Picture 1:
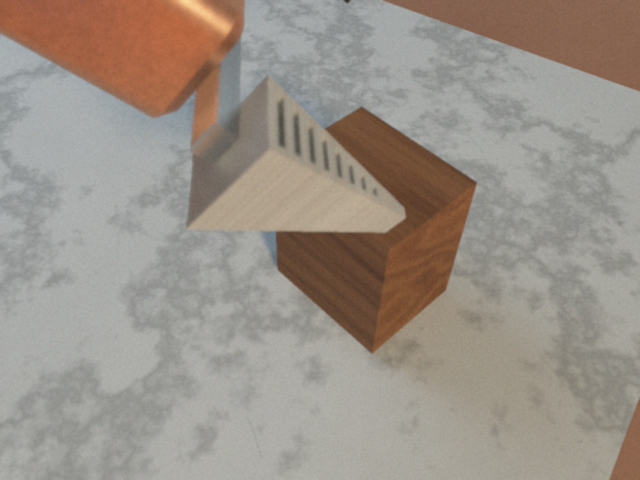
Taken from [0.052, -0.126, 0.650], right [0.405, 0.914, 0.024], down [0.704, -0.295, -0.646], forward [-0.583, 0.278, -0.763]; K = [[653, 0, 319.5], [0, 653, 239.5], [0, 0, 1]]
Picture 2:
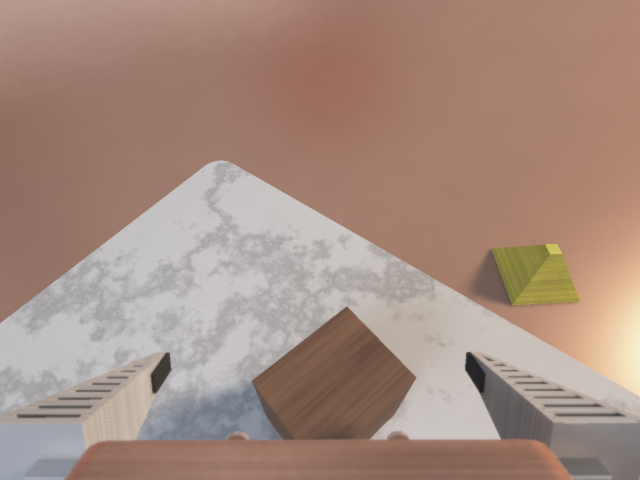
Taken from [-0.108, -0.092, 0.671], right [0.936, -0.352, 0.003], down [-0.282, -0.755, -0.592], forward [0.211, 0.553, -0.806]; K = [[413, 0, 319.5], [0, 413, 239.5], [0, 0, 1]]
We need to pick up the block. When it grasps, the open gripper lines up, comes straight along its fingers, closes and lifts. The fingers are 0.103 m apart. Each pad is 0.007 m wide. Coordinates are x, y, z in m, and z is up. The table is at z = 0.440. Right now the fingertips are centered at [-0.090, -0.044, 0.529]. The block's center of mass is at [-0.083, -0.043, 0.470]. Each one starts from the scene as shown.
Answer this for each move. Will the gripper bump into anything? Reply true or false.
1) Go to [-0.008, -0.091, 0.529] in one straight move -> false
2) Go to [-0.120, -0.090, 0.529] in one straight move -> false
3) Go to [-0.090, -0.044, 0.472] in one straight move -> false
